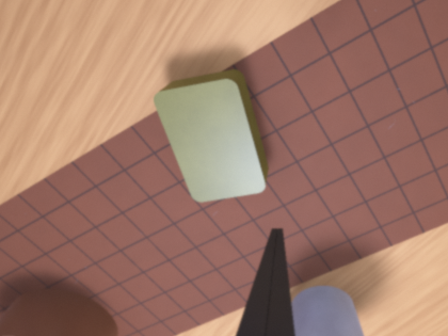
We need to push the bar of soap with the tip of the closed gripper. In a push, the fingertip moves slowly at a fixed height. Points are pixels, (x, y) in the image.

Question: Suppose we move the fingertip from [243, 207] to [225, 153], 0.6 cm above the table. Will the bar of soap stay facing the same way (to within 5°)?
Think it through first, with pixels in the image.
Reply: In the image, it goes mostly up.
The center of mass is at [217, 138]. Projected to the push's height, it's at [219, 134].
The push's line passes through the center of mass.
Pushing up, through the center of mass, slides it with almost no turn.
Answer: Yes.
